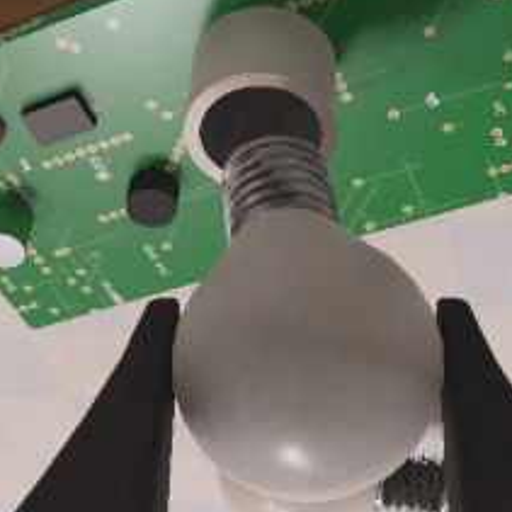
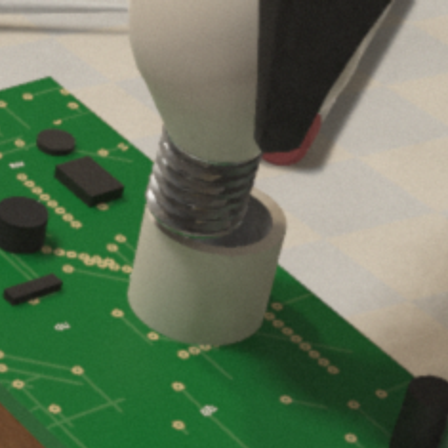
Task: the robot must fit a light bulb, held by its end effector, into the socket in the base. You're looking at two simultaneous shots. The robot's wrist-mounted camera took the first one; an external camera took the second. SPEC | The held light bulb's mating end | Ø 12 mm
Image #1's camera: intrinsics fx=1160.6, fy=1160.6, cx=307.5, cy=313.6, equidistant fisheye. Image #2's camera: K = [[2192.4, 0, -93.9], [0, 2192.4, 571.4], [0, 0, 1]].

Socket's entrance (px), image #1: x=260, y=135
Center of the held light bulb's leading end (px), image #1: x=274, y=173
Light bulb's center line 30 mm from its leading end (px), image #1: x=312, y=390
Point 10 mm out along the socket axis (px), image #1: x=257, y=196
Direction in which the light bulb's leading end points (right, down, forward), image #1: [-0.14, -0.75, 0.65]
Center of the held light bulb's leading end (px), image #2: x=194, y=206
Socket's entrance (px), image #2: x=216, y=214
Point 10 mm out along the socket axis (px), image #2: x=233, y=141
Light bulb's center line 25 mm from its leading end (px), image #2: x=243, y=32
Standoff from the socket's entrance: 2 mm
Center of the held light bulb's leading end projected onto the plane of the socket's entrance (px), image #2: x=191, y=222
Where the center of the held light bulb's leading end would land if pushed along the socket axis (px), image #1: x=274, y=160

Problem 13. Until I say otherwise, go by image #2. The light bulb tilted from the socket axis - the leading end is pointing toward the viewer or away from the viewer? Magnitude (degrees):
Away, 8°

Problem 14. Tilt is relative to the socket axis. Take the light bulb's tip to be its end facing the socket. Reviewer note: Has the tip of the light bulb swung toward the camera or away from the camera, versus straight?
The tip has swung 8° away from the camera.

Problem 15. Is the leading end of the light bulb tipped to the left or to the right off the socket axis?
Left

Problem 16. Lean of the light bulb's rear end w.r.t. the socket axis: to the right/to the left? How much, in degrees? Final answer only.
Right, 2°

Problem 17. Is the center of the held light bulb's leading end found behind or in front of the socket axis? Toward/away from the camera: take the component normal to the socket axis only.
In front

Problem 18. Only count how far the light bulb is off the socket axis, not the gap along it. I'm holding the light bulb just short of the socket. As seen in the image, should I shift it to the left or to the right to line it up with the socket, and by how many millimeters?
To the right, 3 mm

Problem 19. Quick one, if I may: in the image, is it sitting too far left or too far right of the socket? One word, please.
left
